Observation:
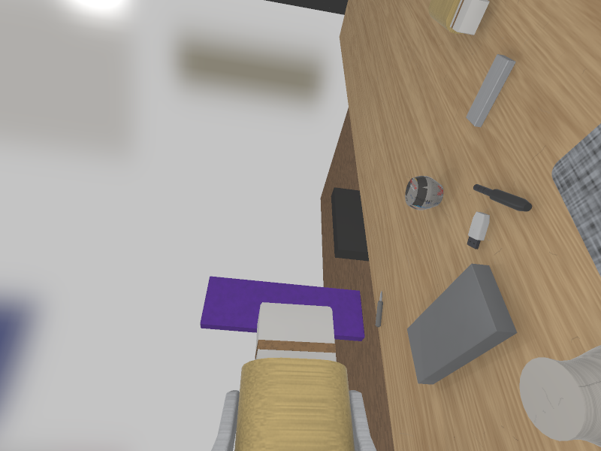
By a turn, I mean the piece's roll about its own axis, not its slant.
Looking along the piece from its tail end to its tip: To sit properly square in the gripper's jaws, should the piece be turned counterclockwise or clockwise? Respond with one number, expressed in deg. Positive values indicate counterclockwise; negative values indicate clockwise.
+8.7

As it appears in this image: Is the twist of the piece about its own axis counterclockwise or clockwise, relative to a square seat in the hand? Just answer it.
Clockwise
